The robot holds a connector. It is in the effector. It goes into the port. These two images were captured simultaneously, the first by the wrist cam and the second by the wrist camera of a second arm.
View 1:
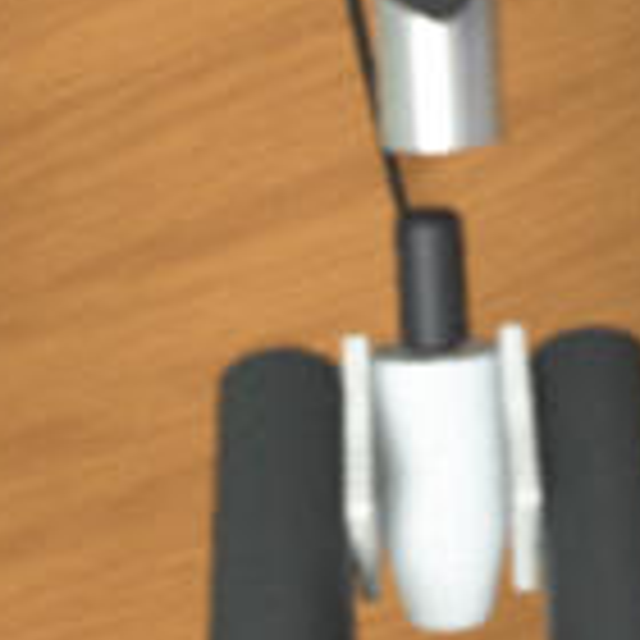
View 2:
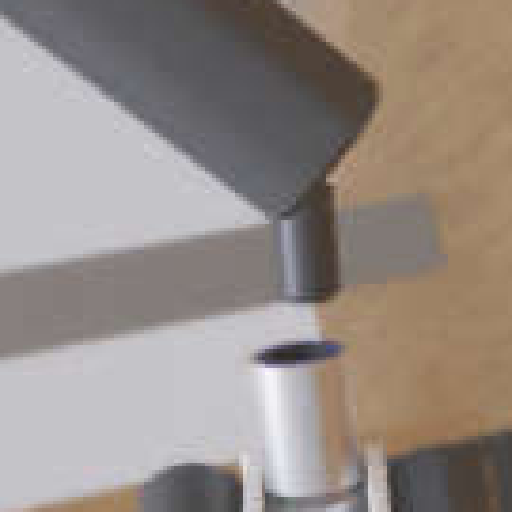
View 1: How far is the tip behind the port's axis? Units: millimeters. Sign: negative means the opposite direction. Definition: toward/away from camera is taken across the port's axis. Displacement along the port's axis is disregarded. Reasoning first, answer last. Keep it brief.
View 1: tip at (427, 209), port at (444, 143)
View 2: tip at (310, 300), port at (299, 352)
Let g be the gap along the axis, d the offset away from view 1's camera, and s the offset to the right in view 1
s ≈ -1.5 mm
In view 1 it looks 4.9 mm out along the axis: 1.0 g - 0.08 d = 4.9
In view 2 it looks 1.6 mm across the axis (right is positive): 1.0 d - 0.04 s = 1.6
Solving: g = 5.0 mm, d = 1.5 mm
So: 1.5
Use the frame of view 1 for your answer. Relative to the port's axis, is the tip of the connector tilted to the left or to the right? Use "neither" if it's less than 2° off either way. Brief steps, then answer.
Tip at (427, 209)
30 mm back along its center line: (448, 586)
If it were straight, that would be at (449, 590)
The difference has a component of 1.0 px to the left
At about 12.81 px/mm, that's 1.0 / 12.81 = 0.1 mm
Its tail end leans asin(0.1 / 30) = 0° that way
So: neither
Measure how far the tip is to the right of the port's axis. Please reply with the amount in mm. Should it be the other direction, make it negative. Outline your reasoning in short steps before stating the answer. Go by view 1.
Tip at (427, 209), port at (444, 143)
Gap along the axis ≈ 5.1 mm
Pushed straight in, it lands at (424, 143)
Its miss has a component of 20.1 px to the left
Scale that way ≈ 13.16 px/mm
Offset = 20.1 / 13.16 = 1.5 mm
So: -1.5
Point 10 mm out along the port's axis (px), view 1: (451, 274)
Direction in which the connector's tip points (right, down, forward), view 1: [-0.04, -0.99, -0.11]
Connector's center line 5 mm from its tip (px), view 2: (306, 245)
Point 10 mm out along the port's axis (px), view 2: (286, 245)
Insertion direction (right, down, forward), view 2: [0.10, 0.97, 0.23]
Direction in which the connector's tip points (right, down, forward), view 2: [0.07, 0.97, 0.23]
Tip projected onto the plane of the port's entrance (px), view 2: (316, 354)
